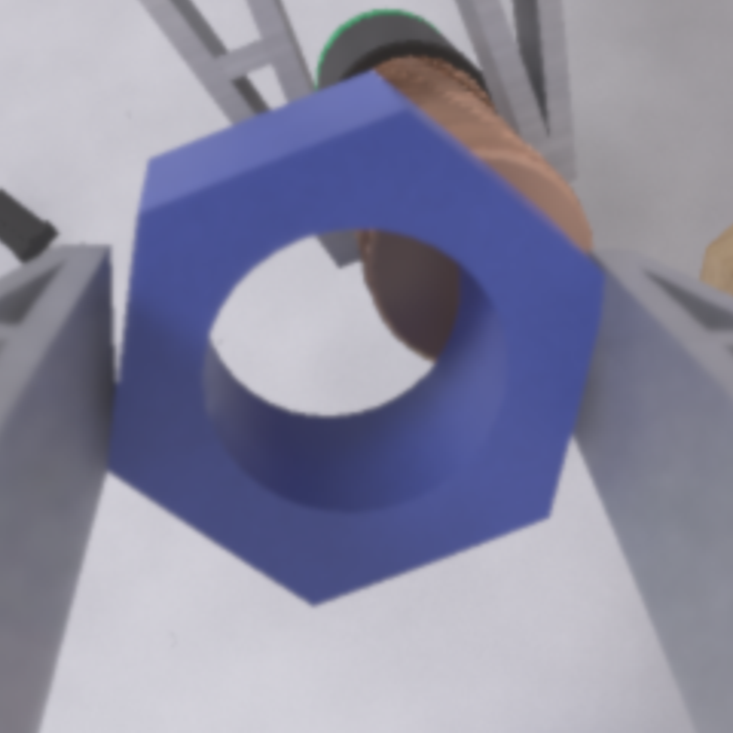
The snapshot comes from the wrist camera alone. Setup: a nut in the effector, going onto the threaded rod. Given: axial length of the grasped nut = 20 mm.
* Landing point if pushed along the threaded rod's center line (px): (332, 286)
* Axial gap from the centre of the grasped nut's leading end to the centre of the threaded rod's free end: 3.1 mm
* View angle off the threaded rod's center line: 19°
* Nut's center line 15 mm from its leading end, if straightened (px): (338, 352)
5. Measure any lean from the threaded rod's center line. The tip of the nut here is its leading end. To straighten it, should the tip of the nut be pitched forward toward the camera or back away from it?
The tip should be pitched back away from the camera.
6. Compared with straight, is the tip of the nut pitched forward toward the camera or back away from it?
The tip is pitched forward toward the camera.
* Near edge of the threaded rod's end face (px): (453, 162)
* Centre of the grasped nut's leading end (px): (333, 296)
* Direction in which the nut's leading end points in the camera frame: [-0.07, -0.33, 0.94]
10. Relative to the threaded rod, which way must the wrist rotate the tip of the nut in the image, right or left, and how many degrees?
Right, 3 degrees
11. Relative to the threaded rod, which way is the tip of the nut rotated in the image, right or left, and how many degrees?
Left, 3 degrees
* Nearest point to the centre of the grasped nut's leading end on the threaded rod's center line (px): (487, 274)
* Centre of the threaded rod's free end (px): (482, 265)
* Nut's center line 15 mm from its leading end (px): (350, 353)
